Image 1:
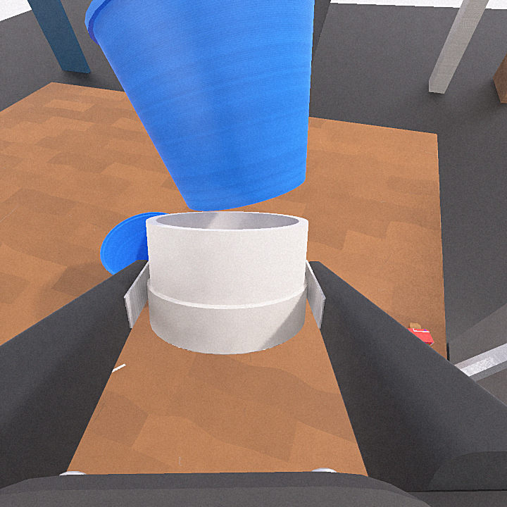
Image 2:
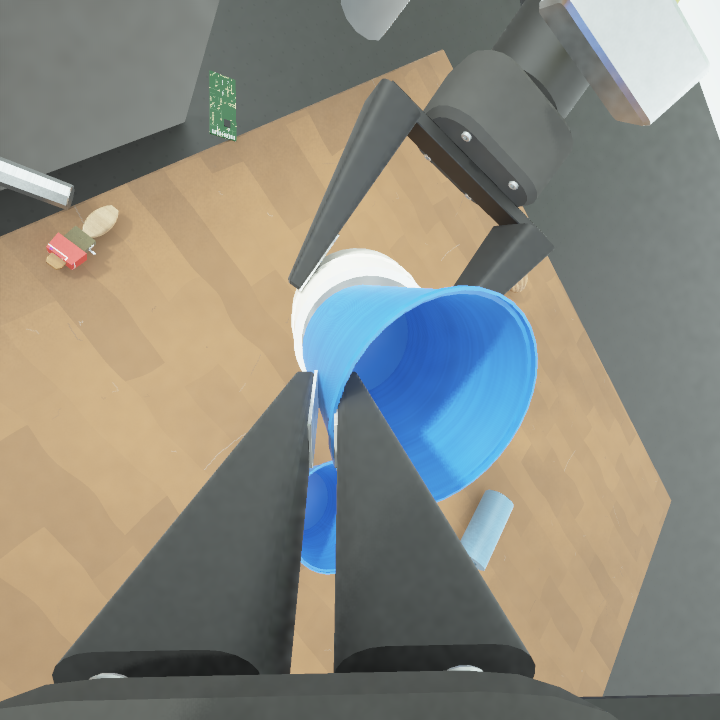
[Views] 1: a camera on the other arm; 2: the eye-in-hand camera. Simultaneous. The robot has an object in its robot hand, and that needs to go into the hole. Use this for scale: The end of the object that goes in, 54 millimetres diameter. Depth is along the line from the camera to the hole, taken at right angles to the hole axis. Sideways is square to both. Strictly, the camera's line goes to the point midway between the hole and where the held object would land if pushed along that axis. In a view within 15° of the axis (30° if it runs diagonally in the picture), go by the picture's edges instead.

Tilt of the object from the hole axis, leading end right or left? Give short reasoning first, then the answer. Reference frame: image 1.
Leading end at (245, 189)
50 mm back along its center line: (215, 60)
If it were straight, that would be at (246, 63)
The difference has a component of 31.0 px left
At about 2.54 px/mm, that's 31.0 / 2.54 = 12.2 mm
Its rear end leans asin(12.2 / 50) = 14° that way, so its leading end points right
=> right
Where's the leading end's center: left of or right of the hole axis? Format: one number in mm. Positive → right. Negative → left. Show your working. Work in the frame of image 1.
Leading end at (245, 189), hole at (228, 218)
Gap along the axis ≈ 13.3 mm
Pushed straight in, it lands at (244, 218)
Its miss has a component of 16.2 px right
Scale that way ≈ 2.15 px/mm
Offset = 16.2 / 2.15 = 7.5 mm
=> +7.5
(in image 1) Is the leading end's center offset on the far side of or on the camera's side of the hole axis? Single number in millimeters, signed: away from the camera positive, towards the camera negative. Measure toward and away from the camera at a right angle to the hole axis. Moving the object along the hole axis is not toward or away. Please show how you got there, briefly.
Image 1: leading end at (245, 189), hole at (228, 218)
Image 2: leading end at (358, 343), hole at (367, 340)
Let g be the gap along the axis, d the offset away from image 1's camera, and s the offset to the right in image 1
s ≈ 7.5 mm
In image 1 it looks 13.2 mm out along the axis: 0.99 g + 0.12 d = 13.2
In image 2 it looks -4.3 mm across the axis (right is positive): -0.86 d - 0.51 s = -4.3
Solving: g = 13.3 mm, d = 0.6 mm
=> +0.6
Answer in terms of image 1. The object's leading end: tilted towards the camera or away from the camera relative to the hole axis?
away
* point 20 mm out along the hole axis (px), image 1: (228, 173)
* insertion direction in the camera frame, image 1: [-0.01, 0.97, 0.25]
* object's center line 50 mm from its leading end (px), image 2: (418, 389)
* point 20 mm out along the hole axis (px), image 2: (374, 356)
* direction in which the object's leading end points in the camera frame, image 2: [-0.42, -0.38, 0.83]
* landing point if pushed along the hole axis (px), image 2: (354, 333)
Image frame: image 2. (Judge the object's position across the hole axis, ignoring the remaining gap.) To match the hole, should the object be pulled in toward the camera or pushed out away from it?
Pushed out
